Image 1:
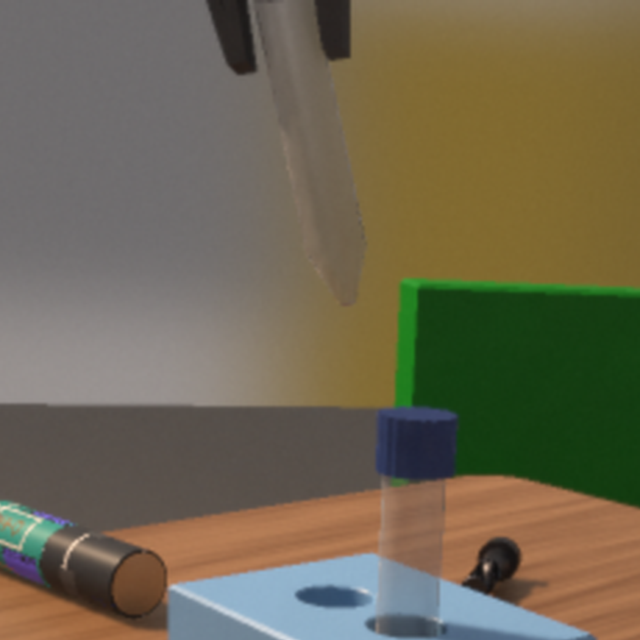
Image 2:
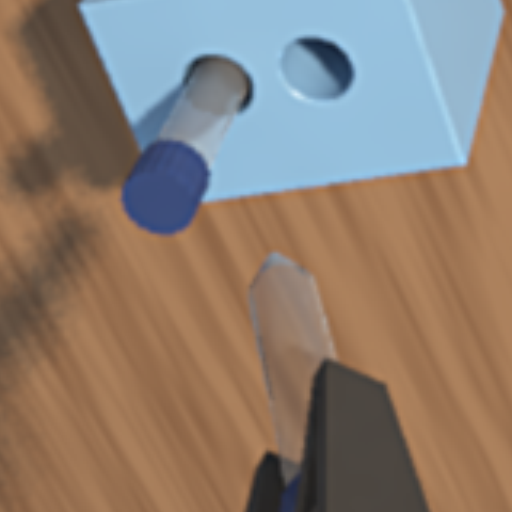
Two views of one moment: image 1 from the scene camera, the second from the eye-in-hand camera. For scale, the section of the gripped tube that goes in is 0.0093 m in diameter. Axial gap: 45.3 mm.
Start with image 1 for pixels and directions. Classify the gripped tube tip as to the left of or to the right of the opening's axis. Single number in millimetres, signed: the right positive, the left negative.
0.3

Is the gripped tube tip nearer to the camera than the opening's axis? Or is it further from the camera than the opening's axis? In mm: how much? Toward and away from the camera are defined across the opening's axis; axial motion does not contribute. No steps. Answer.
Further, 4.9 mm

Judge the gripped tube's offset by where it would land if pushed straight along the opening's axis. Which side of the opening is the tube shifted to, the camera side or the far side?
The far side, 4.9 mm.

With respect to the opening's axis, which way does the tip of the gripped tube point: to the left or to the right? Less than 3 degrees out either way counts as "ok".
Right

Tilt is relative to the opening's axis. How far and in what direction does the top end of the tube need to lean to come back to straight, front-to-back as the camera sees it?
19° toward the camera

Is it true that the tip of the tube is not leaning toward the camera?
No
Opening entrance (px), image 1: [335, 596]
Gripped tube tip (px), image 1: [348, 304]
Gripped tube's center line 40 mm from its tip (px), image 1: [293, 44]
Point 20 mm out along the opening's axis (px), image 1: [340, 473]
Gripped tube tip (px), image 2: [274, 260]
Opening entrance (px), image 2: [316, 70]
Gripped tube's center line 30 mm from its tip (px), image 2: [306, 394]
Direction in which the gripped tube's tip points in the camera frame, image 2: [-0.16, -0.33, 0.93]
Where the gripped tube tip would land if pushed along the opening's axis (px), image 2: [343, 83]
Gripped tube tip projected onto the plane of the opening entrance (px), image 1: [338, 587]

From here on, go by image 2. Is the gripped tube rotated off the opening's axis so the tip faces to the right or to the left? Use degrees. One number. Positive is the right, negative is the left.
-18

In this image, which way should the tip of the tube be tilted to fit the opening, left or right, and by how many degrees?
Right, 18 degrees
